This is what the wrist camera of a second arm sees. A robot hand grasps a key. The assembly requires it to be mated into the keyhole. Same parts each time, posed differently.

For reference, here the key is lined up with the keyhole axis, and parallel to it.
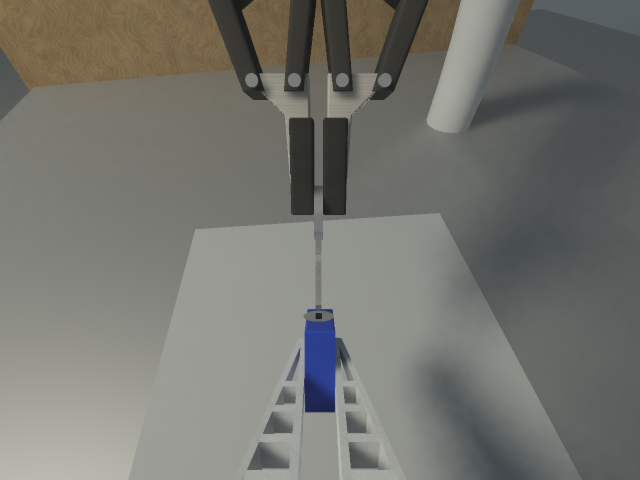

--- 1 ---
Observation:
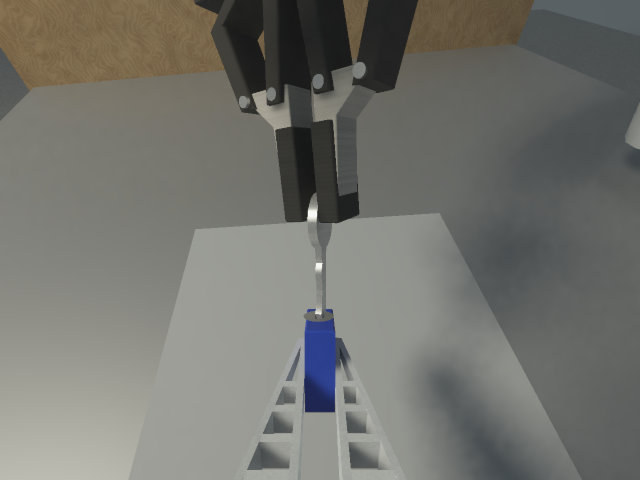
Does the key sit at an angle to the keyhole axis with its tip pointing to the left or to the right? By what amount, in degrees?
0°
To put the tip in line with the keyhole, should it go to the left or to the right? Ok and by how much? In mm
1 mm left
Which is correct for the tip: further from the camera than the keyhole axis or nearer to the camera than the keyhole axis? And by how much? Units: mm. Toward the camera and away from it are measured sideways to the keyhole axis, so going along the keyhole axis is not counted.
3 mm nearer
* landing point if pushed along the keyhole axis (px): (320, 318)

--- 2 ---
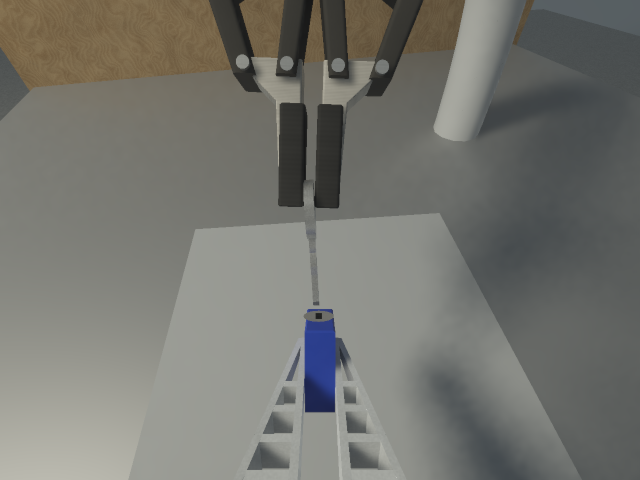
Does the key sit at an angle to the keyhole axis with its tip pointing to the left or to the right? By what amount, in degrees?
3° right
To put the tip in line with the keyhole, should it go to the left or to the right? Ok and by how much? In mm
1 mm right
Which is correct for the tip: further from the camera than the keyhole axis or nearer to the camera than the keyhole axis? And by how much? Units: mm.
1 mm nearer
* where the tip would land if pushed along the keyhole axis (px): (316, 316)

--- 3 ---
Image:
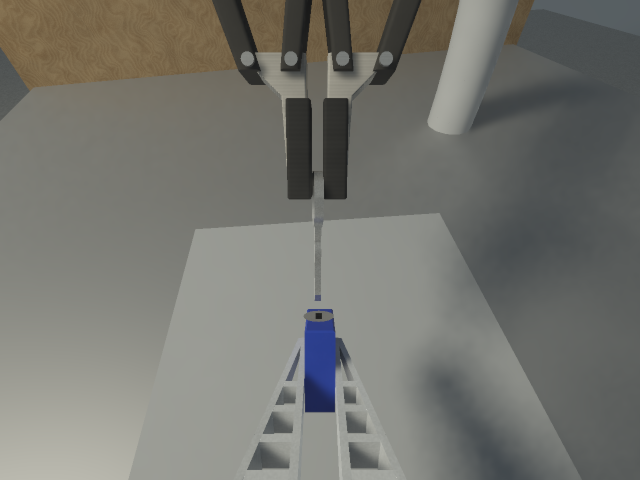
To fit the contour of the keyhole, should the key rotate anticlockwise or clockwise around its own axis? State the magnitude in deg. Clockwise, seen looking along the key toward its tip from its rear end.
4° clockwise
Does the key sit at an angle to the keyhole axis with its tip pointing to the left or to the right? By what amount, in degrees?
0°
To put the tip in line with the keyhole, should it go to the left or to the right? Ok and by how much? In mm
0 mm
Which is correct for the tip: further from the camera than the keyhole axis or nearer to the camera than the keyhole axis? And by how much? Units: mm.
5 mm nearer
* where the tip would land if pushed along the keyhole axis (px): (317, 320)

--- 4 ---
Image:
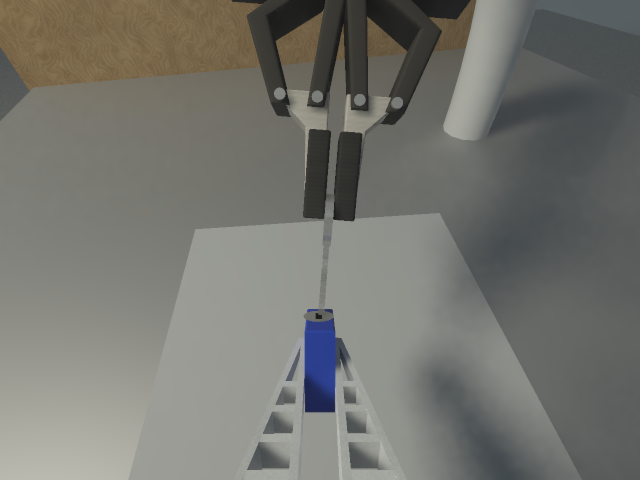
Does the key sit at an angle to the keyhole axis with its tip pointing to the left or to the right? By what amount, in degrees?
4° left
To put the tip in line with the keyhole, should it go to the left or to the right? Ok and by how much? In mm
1 mm left
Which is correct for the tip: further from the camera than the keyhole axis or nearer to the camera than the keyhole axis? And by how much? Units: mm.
1 mm further
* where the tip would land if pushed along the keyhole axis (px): (321, 315)
